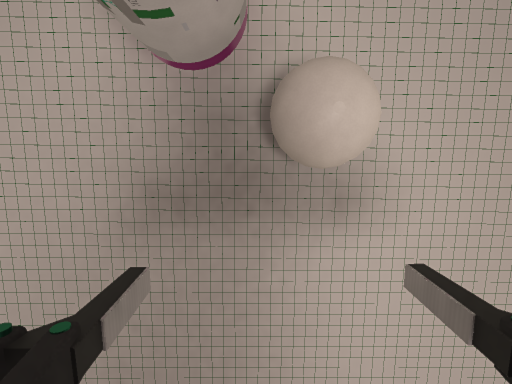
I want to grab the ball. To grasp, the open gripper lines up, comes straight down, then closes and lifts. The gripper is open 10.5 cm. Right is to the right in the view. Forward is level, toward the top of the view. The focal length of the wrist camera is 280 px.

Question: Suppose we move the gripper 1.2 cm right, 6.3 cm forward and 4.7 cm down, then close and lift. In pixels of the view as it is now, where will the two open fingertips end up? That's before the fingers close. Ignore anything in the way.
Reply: (197, 129) and (390, 128)

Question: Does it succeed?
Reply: Yes
